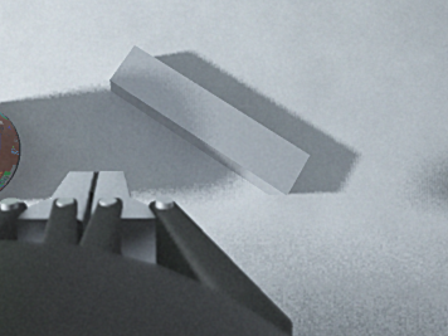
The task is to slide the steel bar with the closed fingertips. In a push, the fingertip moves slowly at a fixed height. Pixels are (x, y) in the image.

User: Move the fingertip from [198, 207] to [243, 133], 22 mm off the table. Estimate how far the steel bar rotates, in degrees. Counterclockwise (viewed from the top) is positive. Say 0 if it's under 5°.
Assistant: 26
